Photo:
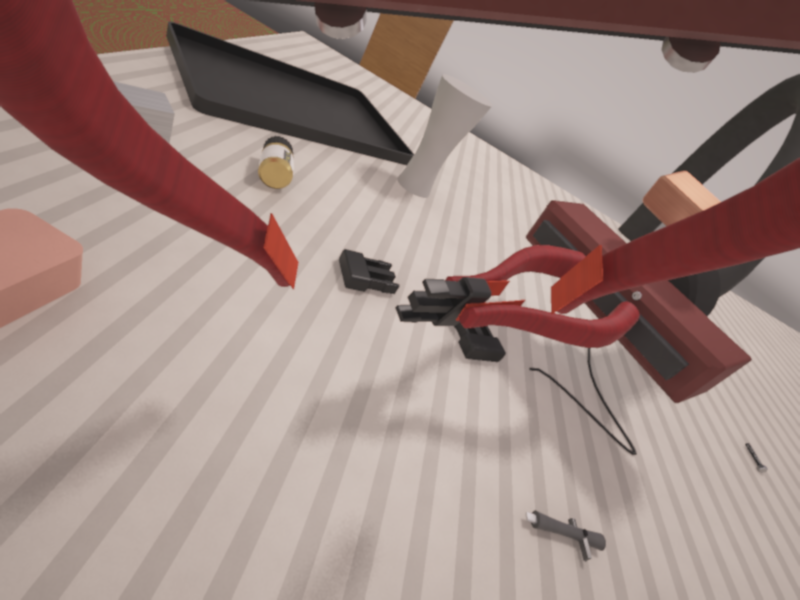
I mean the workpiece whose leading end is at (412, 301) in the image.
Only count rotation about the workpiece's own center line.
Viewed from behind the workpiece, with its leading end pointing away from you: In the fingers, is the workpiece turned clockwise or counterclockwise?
Counterclockwise

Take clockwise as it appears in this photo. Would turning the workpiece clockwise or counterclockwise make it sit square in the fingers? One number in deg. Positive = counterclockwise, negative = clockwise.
12

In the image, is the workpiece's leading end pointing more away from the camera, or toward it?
Toward
